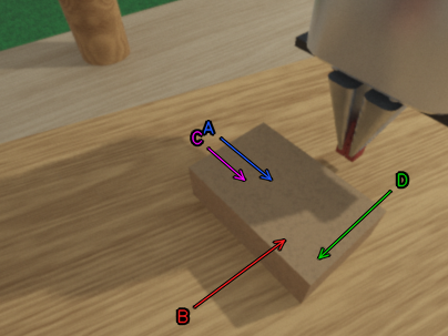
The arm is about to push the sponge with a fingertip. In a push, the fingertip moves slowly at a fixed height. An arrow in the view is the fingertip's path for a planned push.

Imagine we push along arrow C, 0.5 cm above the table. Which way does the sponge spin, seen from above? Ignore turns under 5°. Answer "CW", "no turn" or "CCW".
no turn
